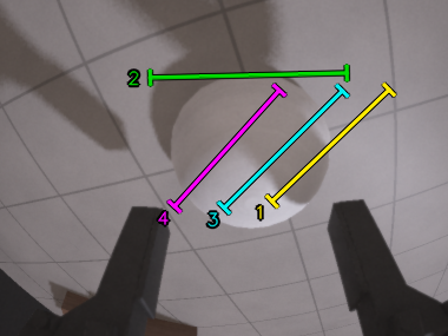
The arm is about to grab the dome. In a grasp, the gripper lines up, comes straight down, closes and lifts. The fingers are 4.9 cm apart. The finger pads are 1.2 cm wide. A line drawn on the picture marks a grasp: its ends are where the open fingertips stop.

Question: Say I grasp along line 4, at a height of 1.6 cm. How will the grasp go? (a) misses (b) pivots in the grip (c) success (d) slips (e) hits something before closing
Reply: d
